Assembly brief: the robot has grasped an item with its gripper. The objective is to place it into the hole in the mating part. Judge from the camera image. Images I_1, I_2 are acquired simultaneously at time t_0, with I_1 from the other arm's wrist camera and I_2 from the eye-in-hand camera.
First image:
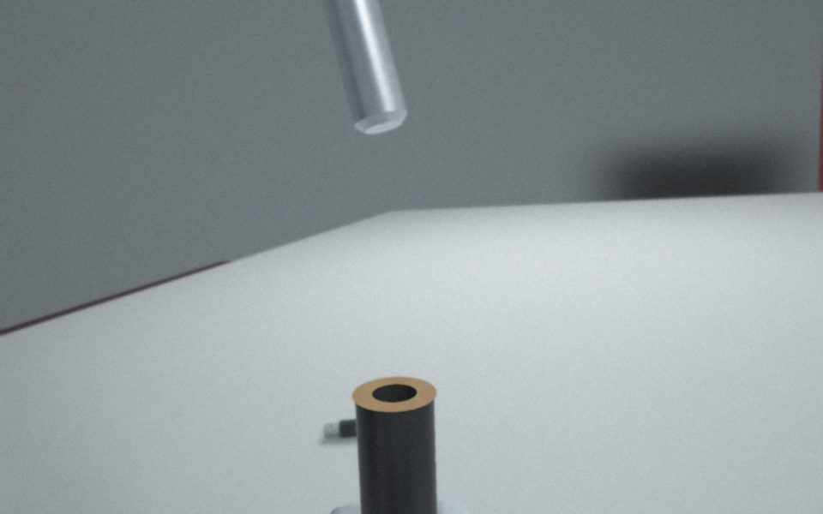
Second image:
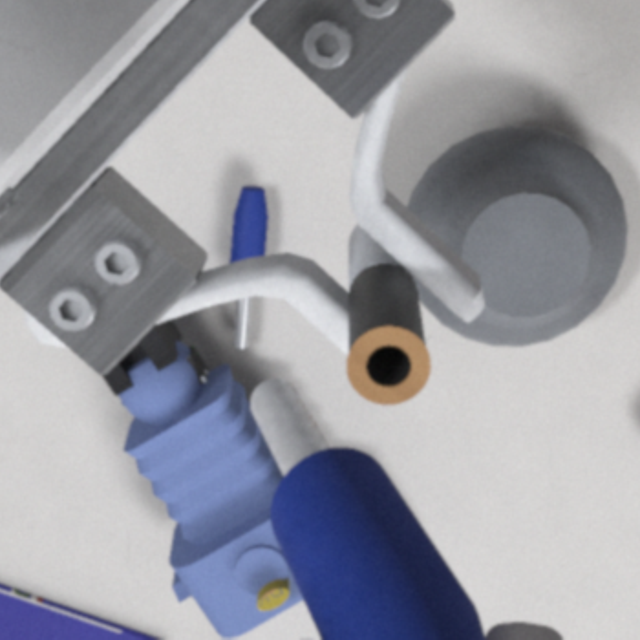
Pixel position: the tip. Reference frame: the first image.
[383, 127]

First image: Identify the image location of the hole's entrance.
[394, 393]

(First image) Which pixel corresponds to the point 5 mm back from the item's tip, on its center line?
[365, 61]

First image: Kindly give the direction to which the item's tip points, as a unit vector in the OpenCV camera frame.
[0.25, 0.97, 0.01]

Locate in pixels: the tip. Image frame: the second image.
[272, 398]

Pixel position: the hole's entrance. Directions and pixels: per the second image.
[388, 366]

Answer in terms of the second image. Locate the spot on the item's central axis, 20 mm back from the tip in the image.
[339, 520]

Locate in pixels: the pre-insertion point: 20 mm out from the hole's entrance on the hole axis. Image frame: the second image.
[395, 463]

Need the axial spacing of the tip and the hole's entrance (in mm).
26.9

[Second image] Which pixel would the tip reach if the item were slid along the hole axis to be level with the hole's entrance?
[287, 276]

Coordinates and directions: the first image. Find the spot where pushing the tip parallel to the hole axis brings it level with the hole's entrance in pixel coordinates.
[396, 466]

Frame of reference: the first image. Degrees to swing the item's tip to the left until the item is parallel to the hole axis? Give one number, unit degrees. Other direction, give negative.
12

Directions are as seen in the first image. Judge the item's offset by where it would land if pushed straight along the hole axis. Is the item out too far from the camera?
No

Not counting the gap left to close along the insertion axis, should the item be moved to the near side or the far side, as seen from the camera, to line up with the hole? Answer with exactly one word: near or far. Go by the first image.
far

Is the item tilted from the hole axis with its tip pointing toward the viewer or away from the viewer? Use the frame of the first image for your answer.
toward
